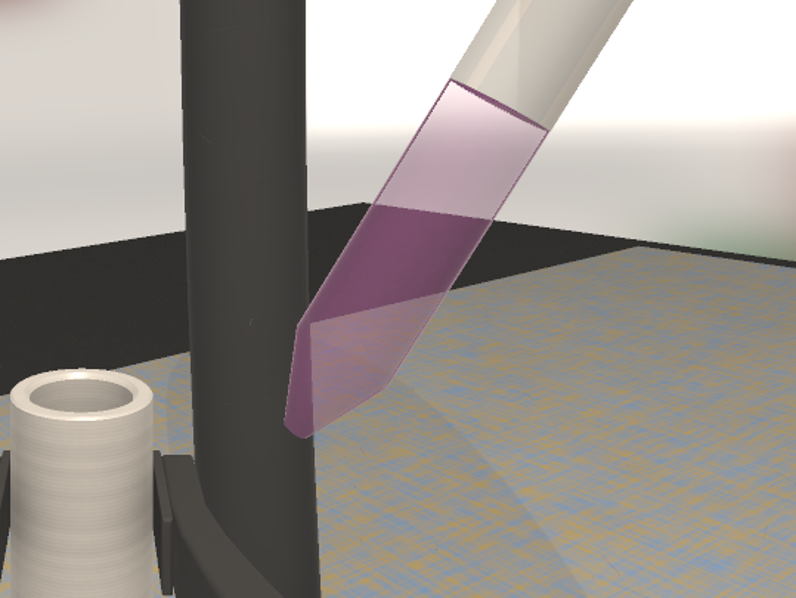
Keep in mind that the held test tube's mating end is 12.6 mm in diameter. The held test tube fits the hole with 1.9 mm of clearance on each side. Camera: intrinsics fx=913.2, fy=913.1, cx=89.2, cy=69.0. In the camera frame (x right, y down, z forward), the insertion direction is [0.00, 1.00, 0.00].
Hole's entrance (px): (81, 391)
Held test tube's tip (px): (294, 430)
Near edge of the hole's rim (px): (75, 410)
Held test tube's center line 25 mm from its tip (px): (399, 263)
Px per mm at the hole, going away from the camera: 2.3
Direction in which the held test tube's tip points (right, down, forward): [-0.48, 0.87, 0.12]
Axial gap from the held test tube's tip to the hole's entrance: 5 mm
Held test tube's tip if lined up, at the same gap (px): (81, 358)
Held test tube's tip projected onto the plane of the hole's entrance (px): (294, 470)
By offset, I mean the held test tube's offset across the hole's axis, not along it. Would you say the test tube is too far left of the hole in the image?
No
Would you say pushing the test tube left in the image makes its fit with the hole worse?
No
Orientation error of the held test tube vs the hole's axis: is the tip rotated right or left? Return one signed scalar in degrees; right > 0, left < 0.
-29.6
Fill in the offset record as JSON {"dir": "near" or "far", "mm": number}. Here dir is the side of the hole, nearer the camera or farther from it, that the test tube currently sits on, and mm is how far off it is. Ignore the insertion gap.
{"dir": "near", "mm": 26}
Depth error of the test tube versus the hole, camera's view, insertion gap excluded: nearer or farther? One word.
nearer
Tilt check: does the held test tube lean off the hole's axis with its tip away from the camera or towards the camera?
Away
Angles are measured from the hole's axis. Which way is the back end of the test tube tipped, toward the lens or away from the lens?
Toward the lens
